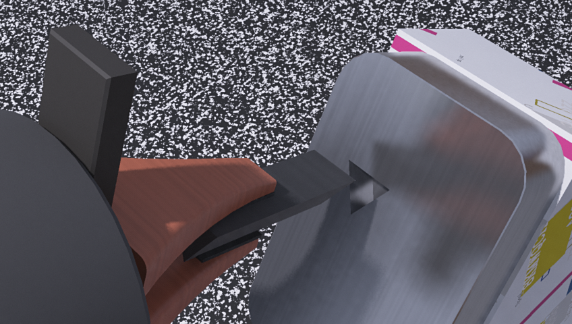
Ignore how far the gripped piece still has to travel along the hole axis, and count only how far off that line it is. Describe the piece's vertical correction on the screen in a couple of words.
Move it down

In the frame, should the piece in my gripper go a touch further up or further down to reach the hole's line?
down

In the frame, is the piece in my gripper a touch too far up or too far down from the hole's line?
up

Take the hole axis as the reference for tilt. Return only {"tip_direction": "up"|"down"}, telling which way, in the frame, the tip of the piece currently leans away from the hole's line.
{"tip_direction": "up"}

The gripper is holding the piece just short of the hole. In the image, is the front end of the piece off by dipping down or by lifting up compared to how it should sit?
up

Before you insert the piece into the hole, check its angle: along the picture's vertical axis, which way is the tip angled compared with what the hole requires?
Up

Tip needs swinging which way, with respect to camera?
Away from the camera.

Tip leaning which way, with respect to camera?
Toward the camera.
